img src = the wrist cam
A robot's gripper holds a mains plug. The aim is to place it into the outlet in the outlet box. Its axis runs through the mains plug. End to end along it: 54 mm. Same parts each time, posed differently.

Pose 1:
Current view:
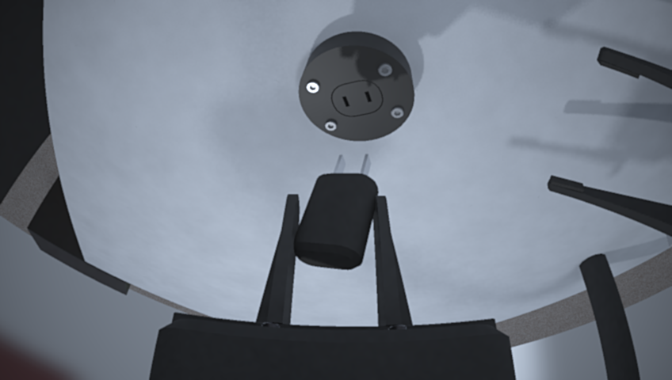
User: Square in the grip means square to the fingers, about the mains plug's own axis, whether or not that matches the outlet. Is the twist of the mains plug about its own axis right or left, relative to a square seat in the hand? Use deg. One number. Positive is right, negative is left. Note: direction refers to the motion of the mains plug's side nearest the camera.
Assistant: -17
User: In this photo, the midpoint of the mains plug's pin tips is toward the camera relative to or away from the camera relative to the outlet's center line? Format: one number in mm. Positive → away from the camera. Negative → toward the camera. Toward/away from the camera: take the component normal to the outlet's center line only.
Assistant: 7
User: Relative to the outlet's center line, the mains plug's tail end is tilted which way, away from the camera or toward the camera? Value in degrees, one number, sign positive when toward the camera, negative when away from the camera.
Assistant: -2
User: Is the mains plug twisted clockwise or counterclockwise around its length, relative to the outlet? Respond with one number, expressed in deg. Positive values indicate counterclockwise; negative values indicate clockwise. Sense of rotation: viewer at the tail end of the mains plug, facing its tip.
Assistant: -3
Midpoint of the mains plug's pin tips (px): (355, 158)

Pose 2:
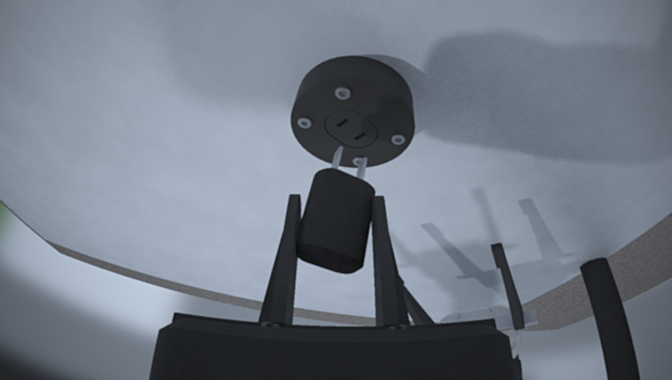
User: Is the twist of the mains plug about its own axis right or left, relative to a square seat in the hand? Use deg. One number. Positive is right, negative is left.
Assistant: 23
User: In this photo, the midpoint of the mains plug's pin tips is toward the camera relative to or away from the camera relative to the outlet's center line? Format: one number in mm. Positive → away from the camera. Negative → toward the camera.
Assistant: -1
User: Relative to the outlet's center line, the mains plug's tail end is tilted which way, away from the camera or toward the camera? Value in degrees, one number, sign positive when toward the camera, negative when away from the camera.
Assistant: -2
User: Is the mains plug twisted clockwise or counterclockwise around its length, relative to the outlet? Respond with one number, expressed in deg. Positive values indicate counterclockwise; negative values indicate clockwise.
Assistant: 19
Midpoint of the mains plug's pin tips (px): (351, 155)

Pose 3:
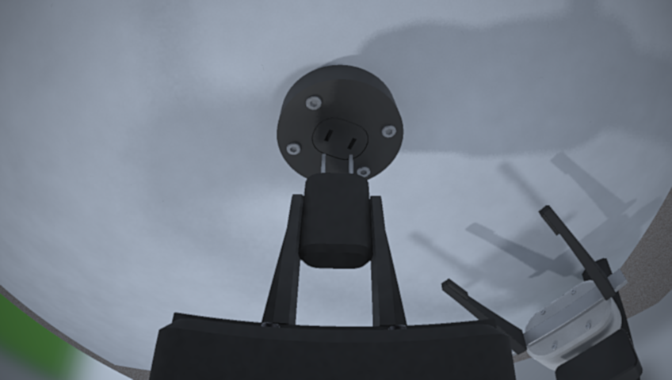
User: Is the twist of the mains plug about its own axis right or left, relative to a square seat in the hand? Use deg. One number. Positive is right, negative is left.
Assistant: 0
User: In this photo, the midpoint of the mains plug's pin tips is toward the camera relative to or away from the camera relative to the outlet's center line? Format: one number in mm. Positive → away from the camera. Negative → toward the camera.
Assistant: 3
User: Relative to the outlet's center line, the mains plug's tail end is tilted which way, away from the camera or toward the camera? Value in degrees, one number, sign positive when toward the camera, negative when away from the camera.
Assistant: -7
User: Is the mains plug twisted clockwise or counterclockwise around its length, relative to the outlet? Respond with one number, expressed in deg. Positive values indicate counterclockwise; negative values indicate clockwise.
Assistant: 23
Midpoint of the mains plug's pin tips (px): (337, 158)

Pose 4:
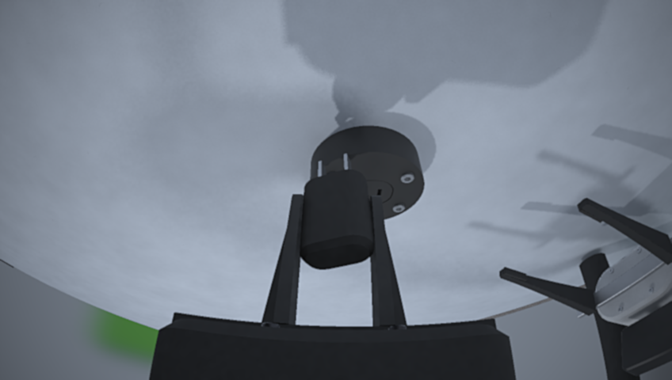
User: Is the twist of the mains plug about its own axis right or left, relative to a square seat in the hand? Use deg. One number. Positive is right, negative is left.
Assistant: -20
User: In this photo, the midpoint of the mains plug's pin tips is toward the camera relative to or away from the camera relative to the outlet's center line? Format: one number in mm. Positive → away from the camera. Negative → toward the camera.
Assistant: -28
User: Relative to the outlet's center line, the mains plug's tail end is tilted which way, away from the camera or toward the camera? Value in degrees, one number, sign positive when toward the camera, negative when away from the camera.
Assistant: 8
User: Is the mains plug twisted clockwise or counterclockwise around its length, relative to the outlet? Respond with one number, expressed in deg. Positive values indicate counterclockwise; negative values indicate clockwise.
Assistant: 20
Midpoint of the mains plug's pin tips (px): (334, 161)

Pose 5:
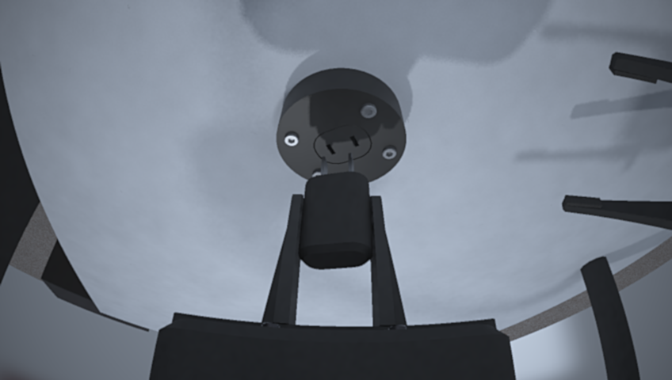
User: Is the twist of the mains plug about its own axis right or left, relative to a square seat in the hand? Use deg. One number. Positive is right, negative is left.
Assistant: -12
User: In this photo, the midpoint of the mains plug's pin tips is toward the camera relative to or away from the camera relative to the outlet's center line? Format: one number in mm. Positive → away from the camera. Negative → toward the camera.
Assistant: 3
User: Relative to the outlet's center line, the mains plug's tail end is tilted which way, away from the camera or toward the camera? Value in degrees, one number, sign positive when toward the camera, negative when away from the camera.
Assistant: 0
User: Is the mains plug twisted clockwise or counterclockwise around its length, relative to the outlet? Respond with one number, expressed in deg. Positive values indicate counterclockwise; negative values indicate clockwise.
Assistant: -14
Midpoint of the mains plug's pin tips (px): (337, 158)

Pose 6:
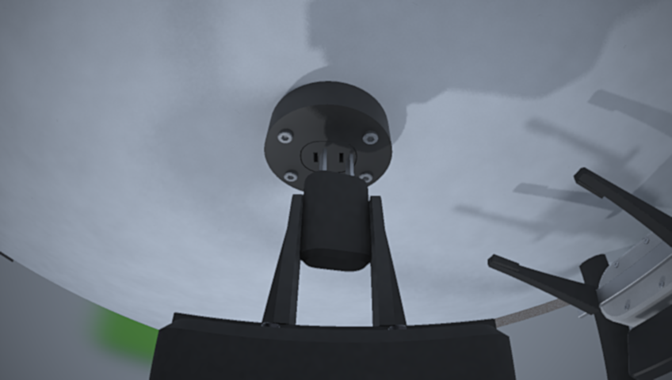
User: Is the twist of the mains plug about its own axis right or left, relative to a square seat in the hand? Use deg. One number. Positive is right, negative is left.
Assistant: 18
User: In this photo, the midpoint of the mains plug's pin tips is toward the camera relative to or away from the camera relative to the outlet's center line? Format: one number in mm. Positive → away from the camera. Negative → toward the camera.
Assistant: -7
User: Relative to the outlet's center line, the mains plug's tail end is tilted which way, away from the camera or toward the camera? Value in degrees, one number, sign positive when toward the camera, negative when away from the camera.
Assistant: -5
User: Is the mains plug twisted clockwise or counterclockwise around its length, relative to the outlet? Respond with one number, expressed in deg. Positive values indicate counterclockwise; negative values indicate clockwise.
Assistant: -18
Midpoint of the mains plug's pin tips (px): (336, 154)

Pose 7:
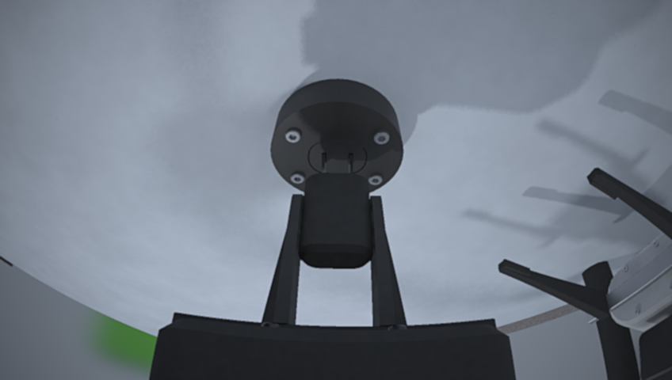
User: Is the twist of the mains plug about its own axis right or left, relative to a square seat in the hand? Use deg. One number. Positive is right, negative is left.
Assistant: 0
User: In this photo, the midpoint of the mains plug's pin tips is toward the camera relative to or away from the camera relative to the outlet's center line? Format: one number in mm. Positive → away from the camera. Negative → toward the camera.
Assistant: 0
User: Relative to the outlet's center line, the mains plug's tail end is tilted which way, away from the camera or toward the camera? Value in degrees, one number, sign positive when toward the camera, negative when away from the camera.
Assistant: 0
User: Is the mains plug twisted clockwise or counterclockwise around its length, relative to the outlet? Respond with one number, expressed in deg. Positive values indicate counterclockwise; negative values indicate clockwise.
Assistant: 0
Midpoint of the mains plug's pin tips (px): (337, 158)

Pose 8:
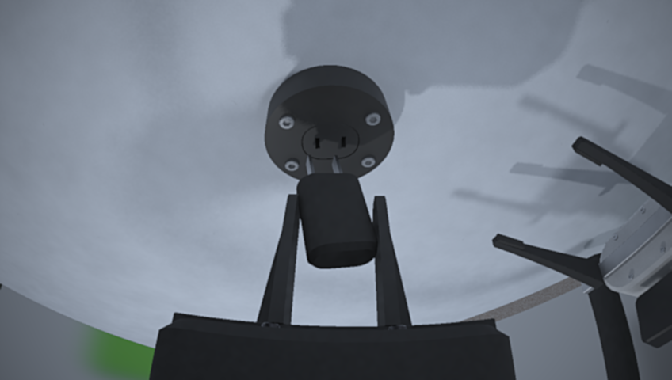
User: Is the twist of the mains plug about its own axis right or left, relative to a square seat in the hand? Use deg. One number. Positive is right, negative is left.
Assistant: 11
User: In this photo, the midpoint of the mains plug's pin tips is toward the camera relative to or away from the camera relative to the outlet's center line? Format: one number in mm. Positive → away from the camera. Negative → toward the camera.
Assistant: 3
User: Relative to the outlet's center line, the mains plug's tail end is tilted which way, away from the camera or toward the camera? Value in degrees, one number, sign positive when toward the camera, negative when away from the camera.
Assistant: 0
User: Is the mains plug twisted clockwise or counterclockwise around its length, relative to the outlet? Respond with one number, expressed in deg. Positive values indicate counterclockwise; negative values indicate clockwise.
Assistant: -11
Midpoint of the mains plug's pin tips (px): (321, 159)
